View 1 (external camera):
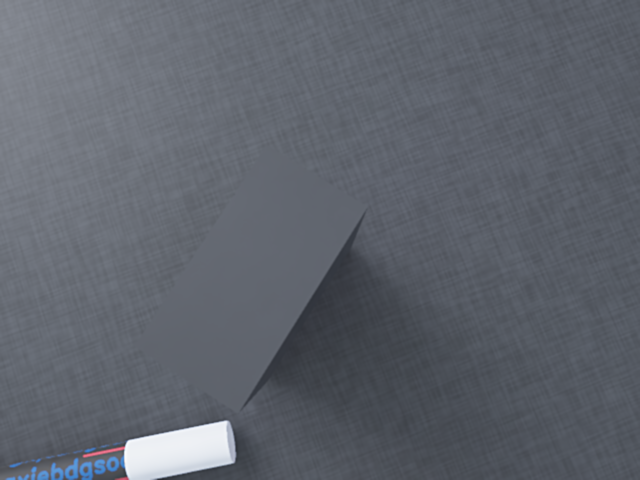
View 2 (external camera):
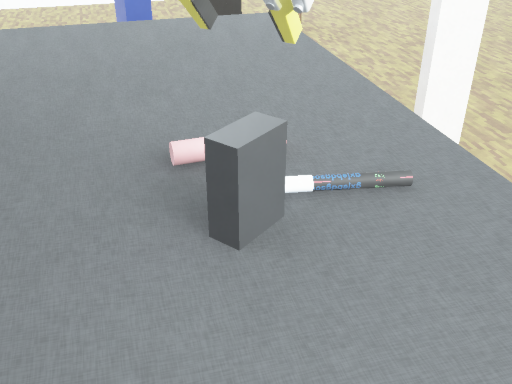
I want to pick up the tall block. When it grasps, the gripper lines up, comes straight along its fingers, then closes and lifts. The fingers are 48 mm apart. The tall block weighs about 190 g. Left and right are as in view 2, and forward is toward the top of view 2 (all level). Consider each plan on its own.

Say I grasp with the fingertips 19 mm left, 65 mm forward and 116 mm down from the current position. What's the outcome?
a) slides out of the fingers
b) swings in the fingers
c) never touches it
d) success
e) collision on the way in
d

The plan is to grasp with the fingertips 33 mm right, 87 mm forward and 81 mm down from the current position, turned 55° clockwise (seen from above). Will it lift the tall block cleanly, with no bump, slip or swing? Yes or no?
No

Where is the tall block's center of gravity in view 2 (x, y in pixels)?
(247, 179)

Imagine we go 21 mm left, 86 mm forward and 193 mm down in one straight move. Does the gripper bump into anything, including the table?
Yes

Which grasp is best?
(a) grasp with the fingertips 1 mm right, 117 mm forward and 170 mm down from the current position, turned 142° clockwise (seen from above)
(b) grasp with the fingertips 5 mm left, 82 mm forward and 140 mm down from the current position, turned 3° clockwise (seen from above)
(b)

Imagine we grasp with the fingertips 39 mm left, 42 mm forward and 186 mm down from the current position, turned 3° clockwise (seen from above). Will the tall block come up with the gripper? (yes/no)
no

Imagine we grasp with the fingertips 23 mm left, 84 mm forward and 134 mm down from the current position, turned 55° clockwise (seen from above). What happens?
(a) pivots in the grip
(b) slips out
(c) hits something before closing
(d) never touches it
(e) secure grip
c

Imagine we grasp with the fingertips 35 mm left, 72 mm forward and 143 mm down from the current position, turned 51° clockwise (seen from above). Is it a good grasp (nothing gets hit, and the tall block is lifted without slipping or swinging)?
No

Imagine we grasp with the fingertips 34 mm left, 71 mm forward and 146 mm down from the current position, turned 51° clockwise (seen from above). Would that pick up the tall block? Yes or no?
No

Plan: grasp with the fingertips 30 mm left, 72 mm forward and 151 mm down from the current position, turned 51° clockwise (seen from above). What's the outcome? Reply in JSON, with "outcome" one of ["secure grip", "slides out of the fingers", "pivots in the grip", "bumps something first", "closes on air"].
{"outcome": "slides out of the fingers"}
